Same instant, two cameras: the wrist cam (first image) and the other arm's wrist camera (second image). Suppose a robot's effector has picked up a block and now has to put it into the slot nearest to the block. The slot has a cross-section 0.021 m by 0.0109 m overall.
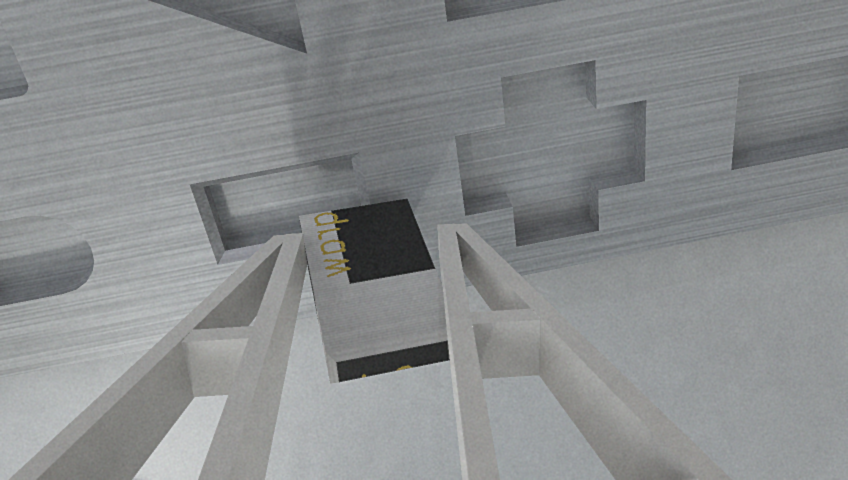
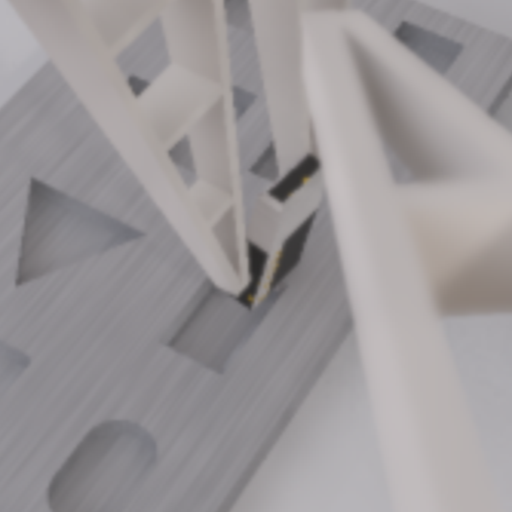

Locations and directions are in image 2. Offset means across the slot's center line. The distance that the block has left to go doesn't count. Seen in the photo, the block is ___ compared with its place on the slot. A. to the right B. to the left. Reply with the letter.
A
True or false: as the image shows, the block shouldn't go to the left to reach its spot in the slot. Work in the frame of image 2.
False
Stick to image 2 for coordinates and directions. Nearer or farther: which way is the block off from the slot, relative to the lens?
Farther
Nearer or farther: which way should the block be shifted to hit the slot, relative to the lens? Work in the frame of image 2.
Nearer
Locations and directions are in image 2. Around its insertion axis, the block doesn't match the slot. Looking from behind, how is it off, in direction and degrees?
Clockwise by 5.5°
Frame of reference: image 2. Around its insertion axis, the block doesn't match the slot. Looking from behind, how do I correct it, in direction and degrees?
Counter-clockwise by 5.5°
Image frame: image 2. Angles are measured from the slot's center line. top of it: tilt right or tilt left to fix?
left
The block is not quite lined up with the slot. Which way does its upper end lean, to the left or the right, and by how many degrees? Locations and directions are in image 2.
To the right, 8.5°
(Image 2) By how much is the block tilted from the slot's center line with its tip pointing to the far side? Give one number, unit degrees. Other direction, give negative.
-1.5
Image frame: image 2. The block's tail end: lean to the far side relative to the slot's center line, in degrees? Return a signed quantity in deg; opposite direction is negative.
1.5
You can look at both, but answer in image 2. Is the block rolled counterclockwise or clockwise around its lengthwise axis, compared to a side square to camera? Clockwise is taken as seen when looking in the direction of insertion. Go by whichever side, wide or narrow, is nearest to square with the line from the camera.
clockwise
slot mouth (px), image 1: (286, 210)
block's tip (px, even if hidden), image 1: (354, 218)
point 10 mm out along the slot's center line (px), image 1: (285, 247)
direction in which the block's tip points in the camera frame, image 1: [-0.24, -0.60, 0.77]
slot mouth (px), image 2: (223, 312)
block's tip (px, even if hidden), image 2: (262, 282)
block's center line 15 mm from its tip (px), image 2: (279, 229)
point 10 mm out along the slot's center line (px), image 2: (225, 278)
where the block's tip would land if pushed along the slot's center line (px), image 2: (262, 285)
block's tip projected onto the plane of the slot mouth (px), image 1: (353, 214)
